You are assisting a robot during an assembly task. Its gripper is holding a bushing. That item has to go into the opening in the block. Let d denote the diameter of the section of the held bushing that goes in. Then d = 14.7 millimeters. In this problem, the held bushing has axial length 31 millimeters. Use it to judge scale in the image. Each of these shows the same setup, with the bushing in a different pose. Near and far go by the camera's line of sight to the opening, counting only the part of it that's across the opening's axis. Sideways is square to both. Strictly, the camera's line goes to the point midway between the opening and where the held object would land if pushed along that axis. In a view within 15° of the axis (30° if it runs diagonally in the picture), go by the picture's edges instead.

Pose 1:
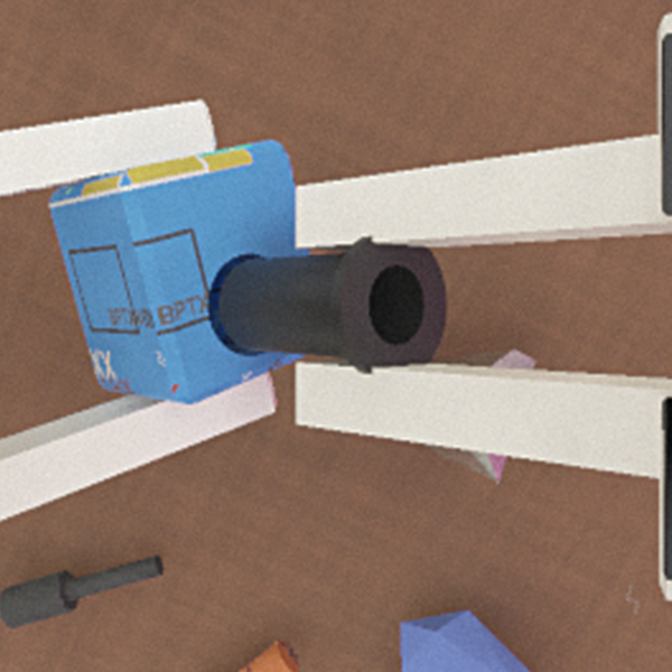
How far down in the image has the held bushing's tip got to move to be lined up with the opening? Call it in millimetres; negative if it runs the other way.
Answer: 0.0
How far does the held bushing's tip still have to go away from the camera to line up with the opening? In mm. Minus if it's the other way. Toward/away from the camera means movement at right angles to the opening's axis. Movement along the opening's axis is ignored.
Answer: 0.0
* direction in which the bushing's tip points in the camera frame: [-0.66, 0.01, 0.75]
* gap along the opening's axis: 1.7 mm

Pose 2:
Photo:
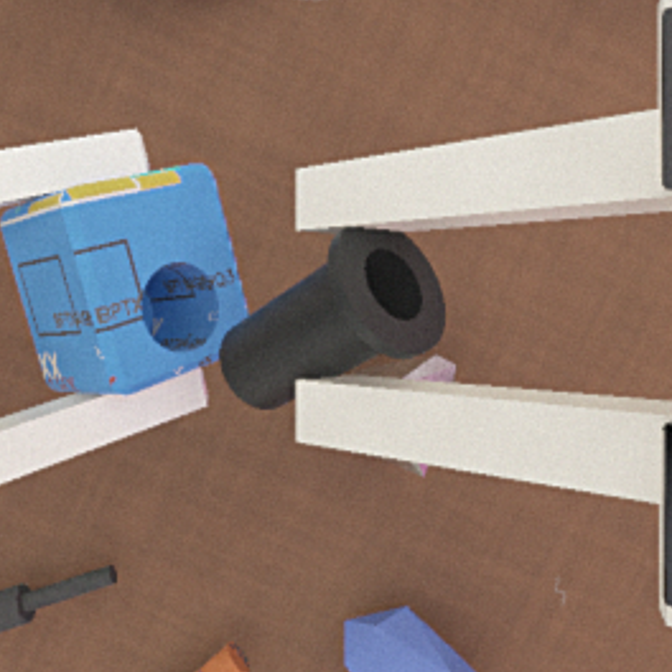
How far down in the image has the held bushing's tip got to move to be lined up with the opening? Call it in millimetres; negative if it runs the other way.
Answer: -10.4
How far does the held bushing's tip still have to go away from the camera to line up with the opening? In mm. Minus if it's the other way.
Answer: +2.1
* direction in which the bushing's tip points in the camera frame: [-0.64, 0.41, 0.65]
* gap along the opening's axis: 24.3 mm

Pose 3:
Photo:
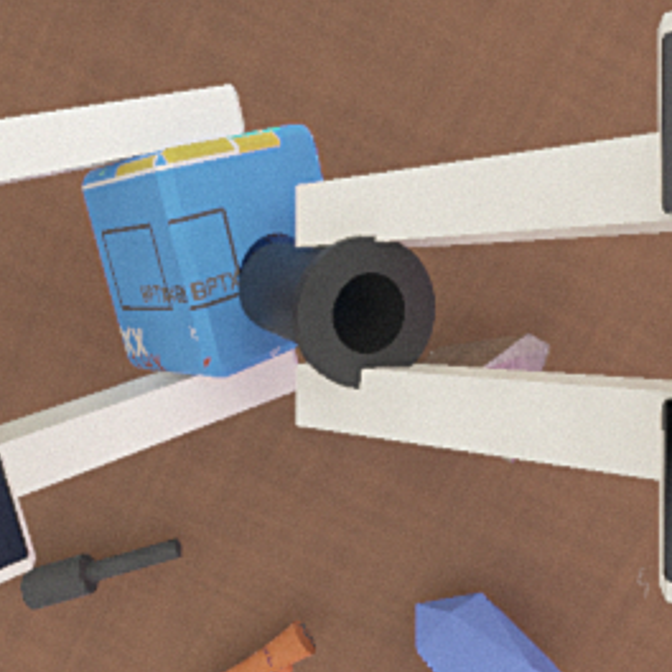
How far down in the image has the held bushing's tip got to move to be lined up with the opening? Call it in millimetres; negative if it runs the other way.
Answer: -0.8
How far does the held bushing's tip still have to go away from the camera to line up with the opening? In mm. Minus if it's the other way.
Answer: +1.6
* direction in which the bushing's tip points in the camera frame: [-0.42, -0.12, 0.90]
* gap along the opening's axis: 2.6 mm

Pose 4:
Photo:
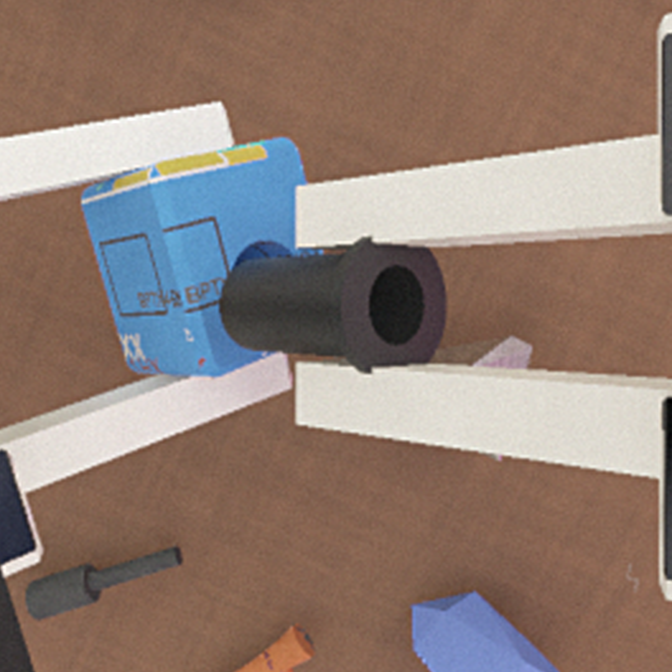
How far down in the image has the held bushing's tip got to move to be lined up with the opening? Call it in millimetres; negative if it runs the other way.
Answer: -2.9
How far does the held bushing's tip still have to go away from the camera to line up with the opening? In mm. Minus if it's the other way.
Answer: +9.5
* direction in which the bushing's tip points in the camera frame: [-0.66, 0.01, 0.75]
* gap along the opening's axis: 9.2 mm

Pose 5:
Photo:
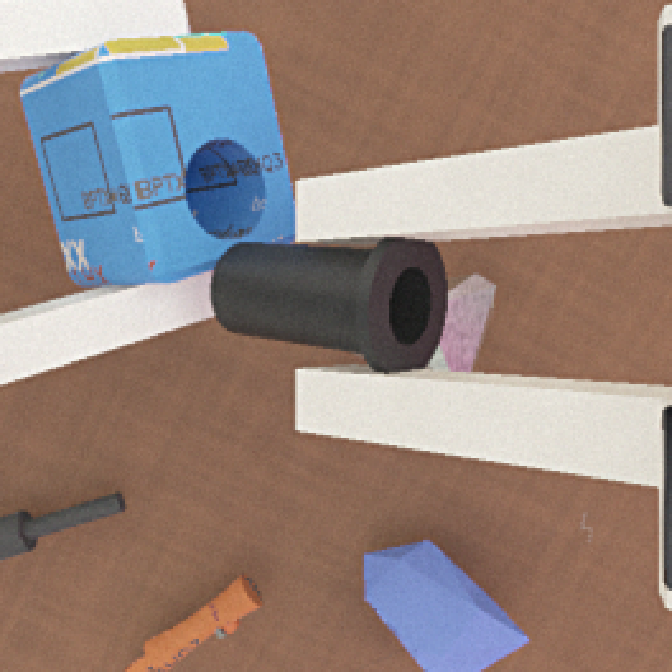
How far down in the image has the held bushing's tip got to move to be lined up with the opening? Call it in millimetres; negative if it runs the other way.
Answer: -15.8
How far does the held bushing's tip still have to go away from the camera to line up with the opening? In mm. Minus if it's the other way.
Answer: +2.8
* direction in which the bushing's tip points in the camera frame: [-0.79, -0.08, 0.61]
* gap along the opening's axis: 5.3 mm

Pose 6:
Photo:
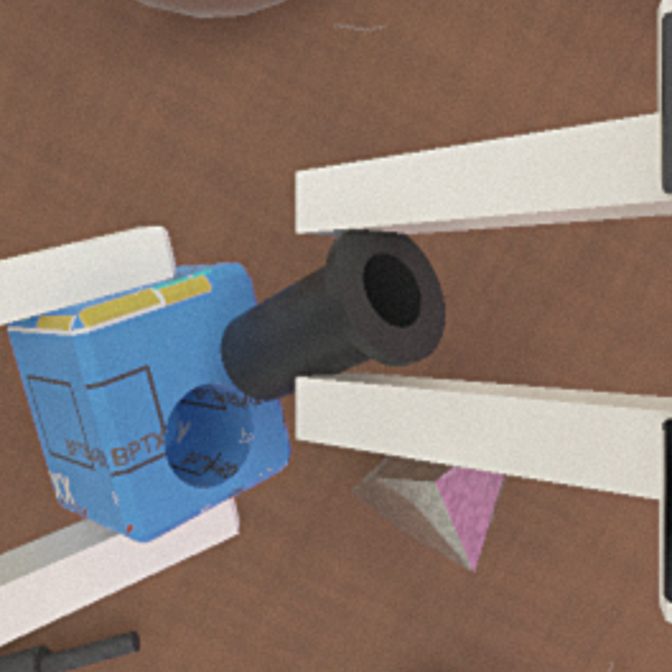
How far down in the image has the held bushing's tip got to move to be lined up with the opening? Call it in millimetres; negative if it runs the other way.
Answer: +13.4
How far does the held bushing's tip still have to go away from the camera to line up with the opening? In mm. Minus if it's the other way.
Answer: -3.2
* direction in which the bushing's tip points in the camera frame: [-0.63, 0.34, 0.70]
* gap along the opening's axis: 5.2 mm

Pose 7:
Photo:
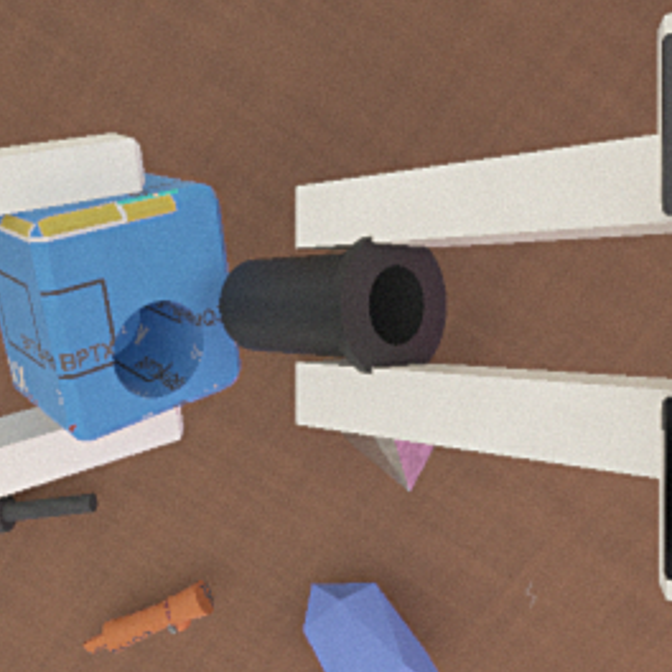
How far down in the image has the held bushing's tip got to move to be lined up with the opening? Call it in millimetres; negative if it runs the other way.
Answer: +12.9
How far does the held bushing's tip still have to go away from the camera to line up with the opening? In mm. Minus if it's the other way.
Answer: -5.5
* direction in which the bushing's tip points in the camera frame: [-0.66, 0.01, 0.75]
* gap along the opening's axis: 11.9 mm

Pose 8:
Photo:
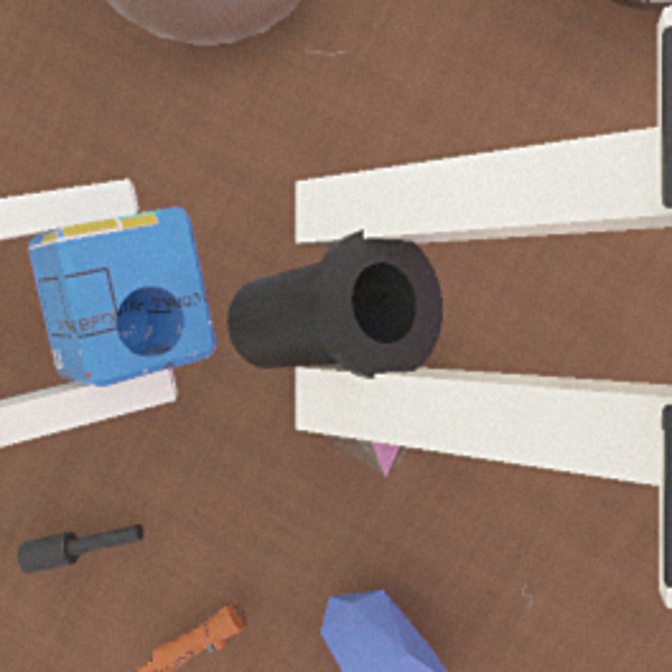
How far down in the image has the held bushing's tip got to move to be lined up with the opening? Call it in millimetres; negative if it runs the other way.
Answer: +0.2
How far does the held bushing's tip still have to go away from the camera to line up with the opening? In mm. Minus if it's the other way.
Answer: +5.0
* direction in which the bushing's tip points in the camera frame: [-0.56, 0.11, 0.82]
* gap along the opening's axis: 64.3 mm
